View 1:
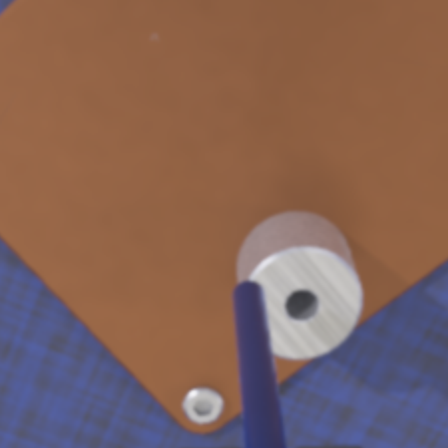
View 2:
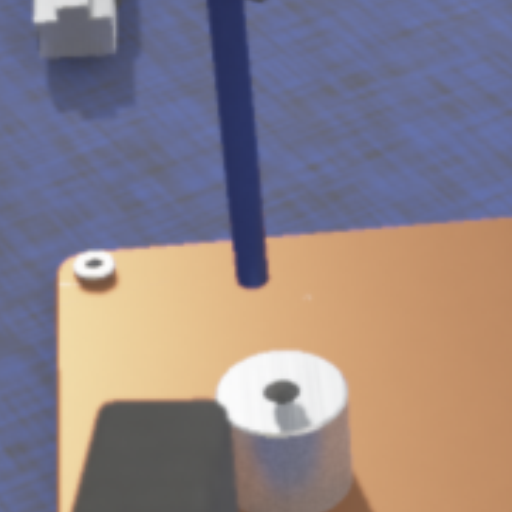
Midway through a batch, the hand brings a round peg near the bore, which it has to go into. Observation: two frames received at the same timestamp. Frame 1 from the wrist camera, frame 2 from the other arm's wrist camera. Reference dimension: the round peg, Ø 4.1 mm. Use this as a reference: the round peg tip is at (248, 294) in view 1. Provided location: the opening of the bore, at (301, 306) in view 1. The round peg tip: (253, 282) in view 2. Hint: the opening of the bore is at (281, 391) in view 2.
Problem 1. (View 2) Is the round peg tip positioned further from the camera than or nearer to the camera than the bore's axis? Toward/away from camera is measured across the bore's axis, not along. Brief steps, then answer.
View 2: leading end at (253, 282), bore at (281, 391)
View 1: leading end at (248, 294), bore at (301, 306)
Let g be the gap along the axis, d the offset away from view 2's camera, and s the offset to the right in view 2
s ≈ -2.3 mm
In view 2 it looks 13.2 mm out along the axis: 0.77 g + 0.63 d = 13.2
In view 1 it looks -2.9 mm out along the axis: 0.4 g - 0.83 d - 0.39 s = -2.9
Solving: g = 9.6 mm, d = 9.2 mm
So: Further
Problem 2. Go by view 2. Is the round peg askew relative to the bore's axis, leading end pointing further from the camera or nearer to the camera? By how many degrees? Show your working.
If it were straight, the round peg would be seen about 53° from end-on
It's seen about 53° from end-on
Its rear end leans 53 - 53 = 0°
So: 0°
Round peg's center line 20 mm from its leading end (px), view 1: (256, 366)
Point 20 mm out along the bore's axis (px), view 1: (316, 373)
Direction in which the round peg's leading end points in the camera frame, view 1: [0.03, -0.56, 0.83]
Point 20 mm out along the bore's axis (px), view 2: (270, 255)
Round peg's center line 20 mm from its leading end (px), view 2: (239, 140)
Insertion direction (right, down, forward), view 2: [0.03, 0.72, 0.69]
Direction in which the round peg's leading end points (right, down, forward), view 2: [0.04, 0.72, 0.70]
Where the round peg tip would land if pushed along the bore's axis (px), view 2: (258, 344)
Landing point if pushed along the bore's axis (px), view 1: (244, 265)
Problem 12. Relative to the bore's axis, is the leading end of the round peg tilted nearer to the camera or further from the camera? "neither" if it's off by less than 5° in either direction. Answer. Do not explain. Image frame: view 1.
neither
